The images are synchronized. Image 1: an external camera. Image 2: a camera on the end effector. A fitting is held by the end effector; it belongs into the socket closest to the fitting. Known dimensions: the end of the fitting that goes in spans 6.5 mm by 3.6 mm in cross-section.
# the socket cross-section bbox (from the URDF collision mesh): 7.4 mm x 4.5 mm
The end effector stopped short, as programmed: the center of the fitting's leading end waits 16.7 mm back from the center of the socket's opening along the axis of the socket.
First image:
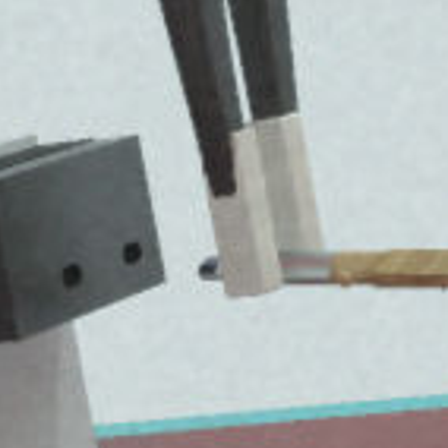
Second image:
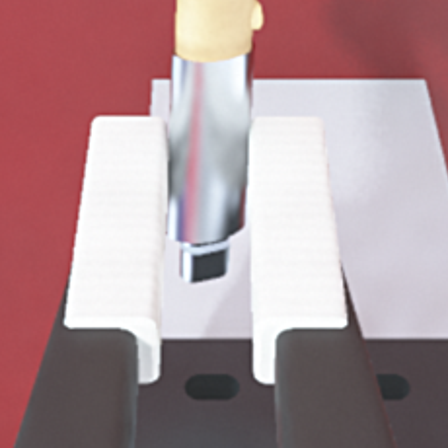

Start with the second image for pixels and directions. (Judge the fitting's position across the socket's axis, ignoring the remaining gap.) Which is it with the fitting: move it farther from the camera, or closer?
Move it closer to the camera, 4.9 mm.
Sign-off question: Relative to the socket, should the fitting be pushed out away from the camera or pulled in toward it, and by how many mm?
In toward the camera, 4.9 mm
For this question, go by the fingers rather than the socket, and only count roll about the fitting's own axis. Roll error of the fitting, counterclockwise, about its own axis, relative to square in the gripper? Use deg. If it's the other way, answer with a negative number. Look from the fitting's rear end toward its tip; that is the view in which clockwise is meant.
21
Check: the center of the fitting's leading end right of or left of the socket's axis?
Left
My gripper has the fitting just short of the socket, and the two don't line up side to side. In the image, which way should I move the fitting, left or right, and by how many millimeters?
Right, 0.9 mm
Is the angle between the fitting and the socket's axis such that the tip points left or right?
Left
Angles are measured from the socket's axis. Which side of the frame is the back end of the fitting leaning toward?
Right
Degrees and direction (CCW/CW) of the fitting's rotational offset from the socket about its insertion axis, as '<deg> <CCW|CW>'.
21 CCW
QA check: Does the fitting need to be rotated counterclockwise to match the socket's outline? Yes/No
No
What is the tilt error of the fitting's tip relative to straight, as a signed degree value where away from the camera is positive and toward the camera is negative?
-5°
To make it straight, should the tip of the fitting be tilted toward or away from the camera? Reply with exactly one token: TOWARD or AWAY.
AWAY
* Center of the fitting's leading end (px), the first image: [205, 268]
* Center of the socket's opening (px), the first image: [132, 253]
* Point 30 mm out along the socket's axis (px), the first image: [253, 240]
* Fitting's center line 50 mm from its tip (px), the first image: [417, 268]
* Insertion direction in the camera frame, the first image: [-0.80, 0.09, 0.60]
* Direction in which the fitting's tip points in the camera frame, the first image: [-0.79, 0.01, 0.62]
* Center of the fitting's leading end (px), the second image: [204, 272]
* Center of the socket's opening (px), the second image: [212, 387]
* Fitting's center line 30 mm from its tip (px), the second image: [212, 65]
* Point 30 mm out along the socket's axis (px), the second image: [211, 220]
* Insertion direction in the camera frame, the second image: [0.00, 0.76, 0.65]
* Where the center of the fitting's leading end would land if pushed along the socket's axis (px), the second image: [205, 358]
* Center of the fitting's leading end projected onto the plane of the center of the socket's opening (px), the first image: [138, 274]
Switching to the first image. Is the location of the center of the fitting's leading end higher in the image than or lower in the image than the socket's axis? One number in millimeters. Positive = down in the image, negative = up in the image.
4.7
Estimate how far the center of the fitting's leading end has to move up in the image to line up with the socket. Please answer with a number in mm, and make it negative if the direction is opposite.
4.7
